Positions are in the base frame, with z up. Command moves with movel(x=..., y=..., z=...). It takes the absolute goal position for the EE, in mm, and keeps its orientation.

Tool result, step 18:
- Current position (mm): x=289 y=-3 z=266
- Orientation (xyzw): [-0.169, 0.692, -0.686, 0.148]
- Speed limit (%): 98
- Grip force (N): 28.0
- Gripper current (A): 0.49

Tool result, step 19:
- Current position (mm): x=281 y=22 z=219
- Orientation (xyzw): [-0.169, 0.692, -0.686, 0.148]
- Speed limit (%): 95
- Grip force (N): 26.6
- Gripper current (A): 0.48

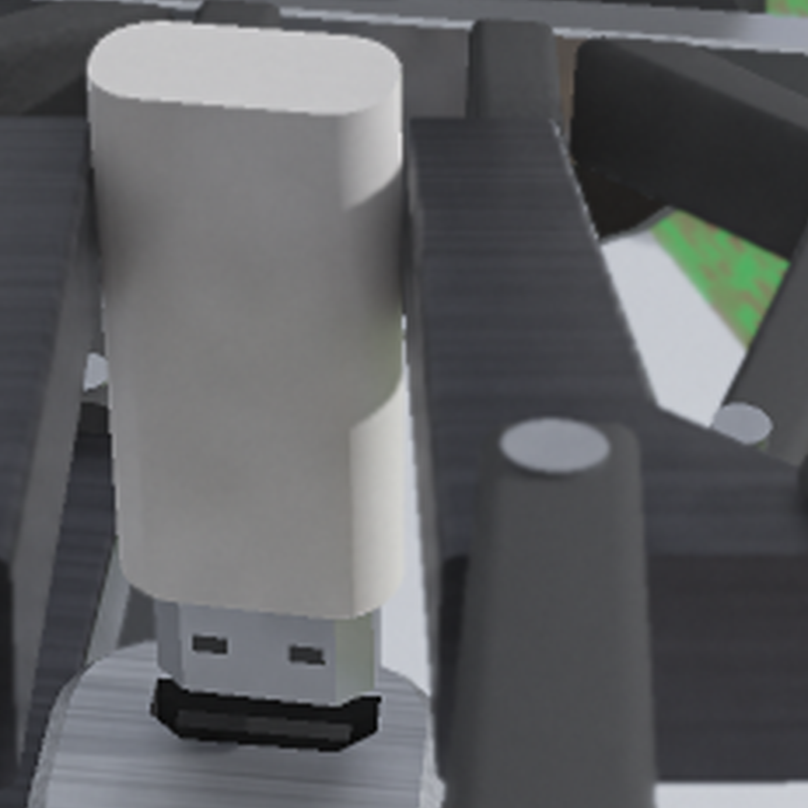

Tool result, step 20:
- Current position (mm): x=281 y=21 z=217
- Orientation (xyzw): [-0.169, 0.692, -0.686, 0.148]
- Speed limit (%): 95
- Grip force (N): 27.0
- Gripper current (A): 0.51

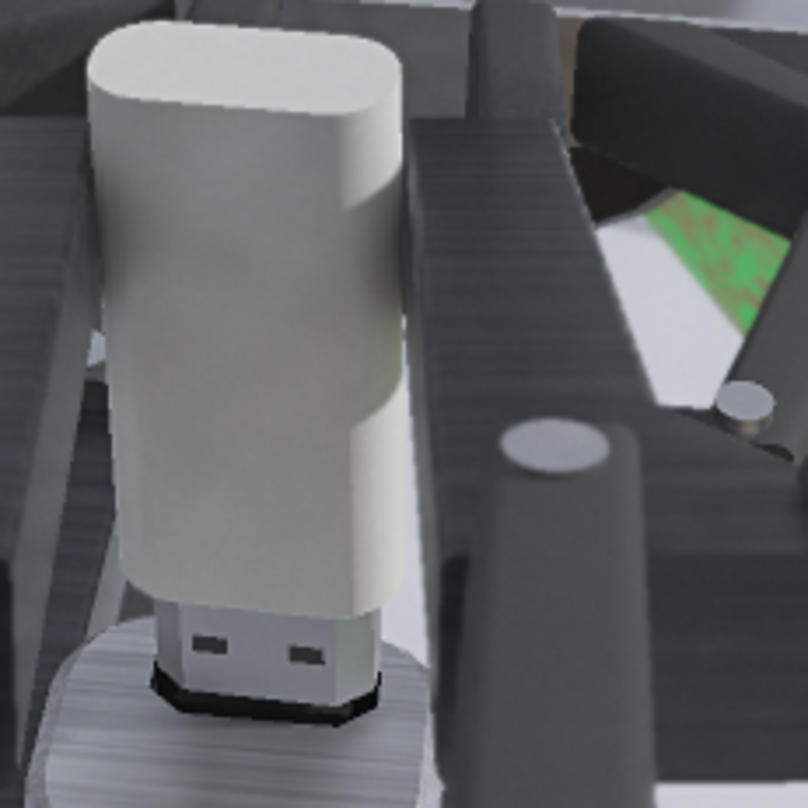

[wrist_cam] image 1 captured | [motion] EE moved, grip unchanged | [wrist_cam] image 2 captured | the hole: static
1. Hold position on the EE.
movel(x=281, y=21, z=217)

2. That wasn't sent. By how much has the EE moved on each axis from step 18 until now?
x=-8 y=24 z=-49

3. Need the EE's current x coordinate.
281
